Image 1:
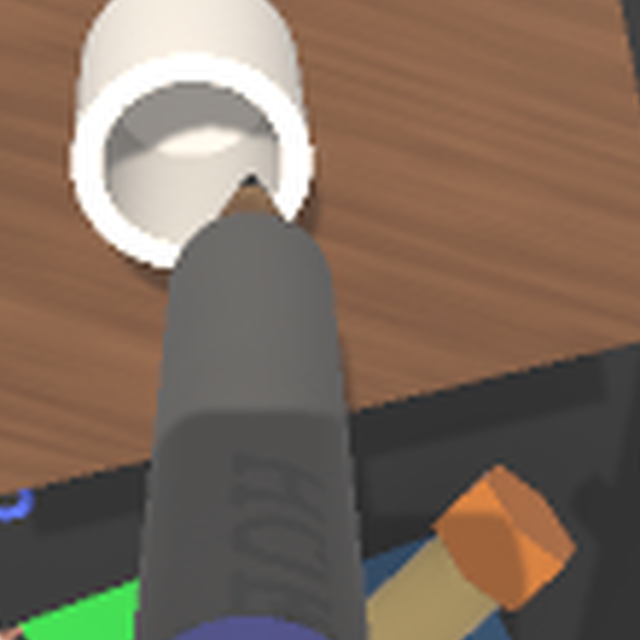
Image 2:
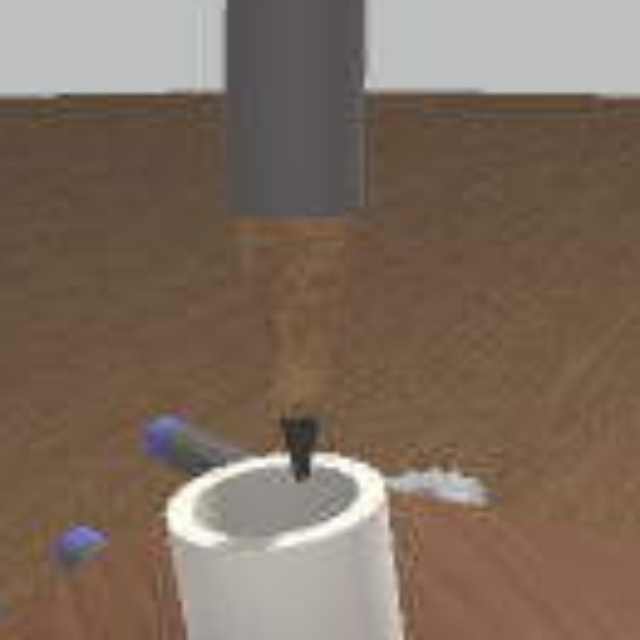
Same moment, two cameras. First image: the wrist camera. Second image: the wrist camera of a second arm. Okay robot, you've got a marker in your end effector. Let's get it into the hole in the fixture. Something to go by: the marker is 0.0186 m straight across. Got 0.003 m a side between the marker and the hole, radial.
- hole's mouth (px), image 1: [192, 164]
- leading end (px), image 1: [251, 181]
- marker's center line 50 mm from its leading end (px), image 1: [251, 333]
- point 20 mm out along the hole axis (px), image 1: [194, 235]
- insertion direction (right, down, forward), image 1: [-0.04, -0.38, 0.92]
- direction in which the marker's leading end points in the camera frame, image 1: [0.00, -0.25, 0.97]
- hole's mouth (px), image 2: [274, 498]
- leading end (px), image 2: [301, 479]
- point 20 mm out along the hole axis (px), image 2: [257, 367]
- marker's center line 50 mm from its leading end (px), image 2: [295, 114]
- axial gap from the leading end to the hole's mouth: 5 mm
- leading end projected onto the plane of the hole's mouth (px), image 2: [306, 513]
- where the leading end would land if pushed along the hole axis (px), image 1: [249, 164]
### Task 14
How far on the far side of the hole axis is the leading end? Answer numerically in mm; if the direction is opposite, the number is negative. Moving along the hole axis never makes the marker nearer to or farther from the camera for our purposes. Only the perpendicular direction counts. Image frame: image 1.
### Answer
0
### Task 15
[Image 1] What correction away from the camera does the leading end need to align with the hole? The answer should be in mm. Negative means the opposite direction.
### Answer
0
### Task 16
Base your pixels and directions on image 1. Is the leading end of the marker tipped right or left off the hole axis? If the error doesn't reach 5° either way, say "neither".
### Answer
neither
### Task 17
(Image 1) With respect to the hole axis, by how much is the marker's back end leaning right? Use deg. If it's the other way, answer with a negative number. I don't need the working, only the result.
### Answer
-1.9
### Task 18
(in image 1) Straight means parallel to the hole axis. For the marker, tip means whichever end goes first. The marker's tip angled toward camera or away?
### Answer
away
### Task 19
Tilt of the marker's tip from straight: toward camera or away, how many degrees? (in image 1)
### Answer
Away, 7.9°
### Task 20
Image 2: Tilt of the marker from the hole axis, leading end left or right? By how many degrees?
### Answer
left, 5.3°
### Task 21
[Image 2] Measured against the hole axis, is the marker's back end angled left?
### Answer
no
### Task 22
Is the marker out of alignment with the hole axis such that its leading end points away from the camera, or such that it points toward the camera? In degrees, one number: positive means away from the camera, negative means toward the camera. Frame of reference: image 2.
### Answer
-6.1
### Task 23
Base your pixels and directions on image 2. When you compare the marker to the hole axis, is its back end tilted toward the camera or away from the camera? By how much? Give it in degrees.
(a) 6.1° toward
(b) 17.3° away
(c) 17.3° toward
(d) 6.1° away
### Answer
d
